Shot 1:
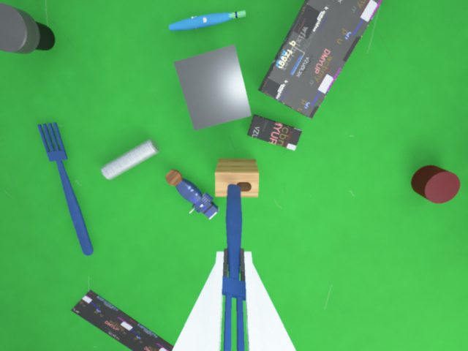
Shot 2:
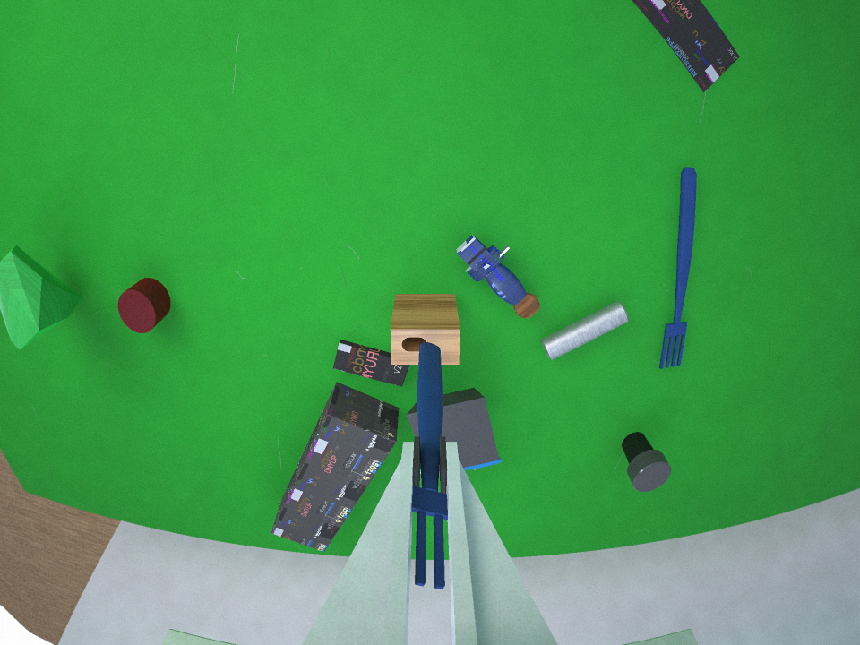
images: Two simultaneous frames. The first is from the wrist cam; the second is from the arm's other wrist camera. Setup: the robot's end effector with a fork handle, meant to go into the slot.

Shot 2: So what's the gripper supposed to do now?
Tilt the fork handle's tail end 4.1° farther from the camera, pivoting on its leading end. Turn it 18.6° counterclockwise, as seen from its tail end. Shift the fork handle 8.5 mm left. Then push it straight in.
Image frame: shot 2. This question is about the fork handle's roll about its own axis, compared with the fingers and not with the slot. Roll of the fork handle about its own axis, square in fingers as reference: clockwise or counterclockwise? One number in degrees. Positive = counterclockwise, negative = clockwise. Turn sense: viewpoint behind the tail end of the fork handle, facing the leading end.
-19.1
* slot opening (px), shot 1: (243, 186)
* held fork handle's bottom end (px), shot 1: (234, 186)
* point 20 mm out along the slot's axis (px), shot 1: (244, 195)
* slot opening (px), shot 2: (414, 344)
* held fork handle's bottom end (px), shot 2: (429, 346)
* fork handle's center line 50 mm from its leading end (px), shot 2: (429, 393)
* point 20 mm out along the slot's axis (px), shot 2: (413, 363)
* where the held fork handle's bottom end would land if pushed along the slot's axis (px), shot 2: (429, 345)
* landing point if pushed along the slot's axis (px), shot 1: (234, 186)
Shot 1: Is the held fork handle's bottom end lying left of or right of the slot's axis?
left
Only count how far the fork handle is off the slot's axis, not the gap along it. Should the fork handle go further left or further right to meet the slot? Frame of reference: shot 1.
right
